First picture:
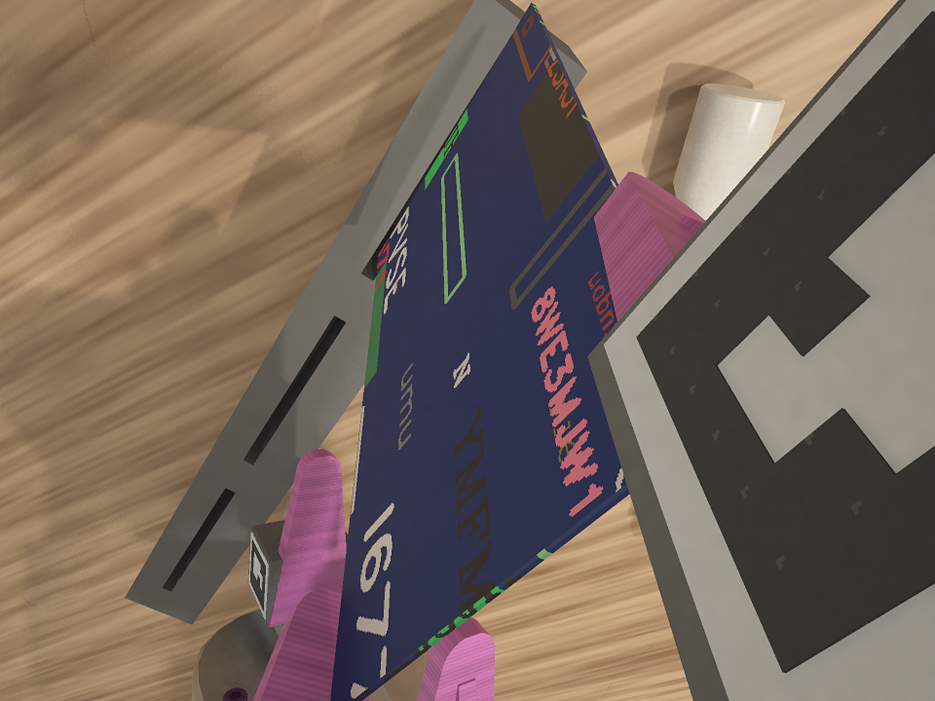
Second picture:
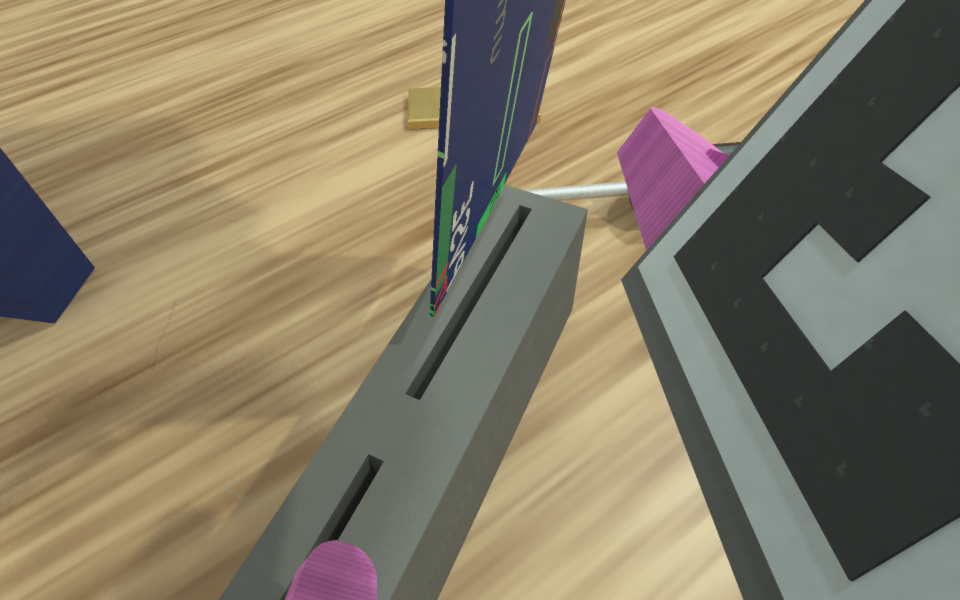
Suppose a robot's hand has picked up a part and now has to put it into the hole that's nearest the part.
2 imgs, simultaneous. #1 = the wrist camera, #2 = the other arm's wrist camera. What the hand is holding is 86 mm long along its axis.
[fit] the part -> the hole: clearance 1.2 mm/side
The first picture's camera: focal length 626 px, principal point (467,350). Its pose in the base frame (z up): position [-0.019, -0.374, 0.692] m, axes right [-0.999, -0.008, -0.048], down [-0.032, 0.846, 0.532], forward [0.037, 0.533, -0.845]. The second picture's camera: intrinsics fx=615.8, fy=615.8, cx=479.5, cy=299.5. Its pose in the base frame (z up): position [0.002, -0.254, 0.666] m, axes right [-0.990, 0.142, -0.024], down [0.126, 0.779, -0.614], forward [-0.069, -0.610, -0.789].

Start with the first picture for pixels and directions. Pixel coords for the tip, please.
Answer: (446,146)
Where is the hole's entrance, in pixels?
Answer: (431,176)
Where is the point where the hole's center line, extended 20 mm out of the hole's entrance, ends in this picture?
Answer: (421,208)
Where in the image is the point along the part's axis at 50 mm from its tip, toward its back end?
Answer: (454,324)
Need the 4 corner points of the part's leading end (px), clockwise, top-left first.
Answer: (526,10), (530,13), (385,251), (381,249)
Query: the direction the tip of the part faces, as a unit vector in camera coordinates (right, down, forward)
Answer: [-0.04, -0.68, 0.74]
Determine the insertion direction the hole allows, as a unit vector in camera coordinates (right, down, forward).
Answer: [0.05, -0.53, 0.85]
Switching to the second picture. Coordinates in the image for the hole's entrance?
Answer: (475,290)
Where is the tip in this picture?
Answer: (487,212)
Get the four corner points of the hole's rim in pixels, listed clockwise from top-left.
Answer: (519,205), (532,208), (419,400), (404,394)
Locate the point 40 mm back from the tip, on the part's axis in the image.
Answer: (515,52)
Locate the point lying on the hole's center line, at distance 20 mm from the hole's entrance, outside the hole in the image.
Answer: (472,224)
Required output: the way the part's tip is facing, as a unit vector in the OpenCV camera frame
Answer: [-0.09, 0.47, 0.88]
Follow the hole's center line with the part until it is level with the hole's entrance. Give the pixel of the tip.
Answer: (488,255)
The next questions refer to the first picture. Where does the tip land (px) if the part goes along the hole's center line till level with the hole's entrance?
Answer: (451,128)
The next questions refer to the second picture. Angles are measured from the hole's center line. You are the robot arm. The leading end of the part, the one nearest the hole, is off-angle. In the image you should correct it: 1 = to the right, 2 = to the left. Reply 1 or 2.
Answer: 1
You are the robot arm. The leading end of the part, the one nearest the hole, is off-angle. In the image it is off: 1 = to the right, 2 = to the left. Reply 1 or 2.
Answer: 2
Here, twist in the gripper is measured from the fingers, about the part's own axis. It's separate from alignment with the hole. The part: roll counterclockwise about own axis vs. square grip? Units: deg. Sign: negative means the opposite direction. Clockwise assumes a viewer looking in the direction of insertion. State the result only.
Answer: 1
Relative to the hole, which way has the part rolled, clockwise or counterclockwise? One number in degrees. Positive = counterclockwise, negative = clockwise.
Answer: 2
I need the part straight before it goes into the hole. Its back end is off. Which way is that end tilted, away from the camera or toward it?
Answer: Toward the camera.
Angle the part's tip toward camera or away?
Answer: toward
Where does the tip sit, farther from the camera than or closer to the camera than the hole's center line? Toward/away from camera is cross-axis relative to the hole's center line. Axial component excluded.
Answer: Farther
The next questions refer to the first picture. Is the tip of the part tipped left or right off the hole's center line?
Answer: Left
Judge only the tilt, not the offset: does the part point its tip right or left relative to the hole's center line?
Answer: Left
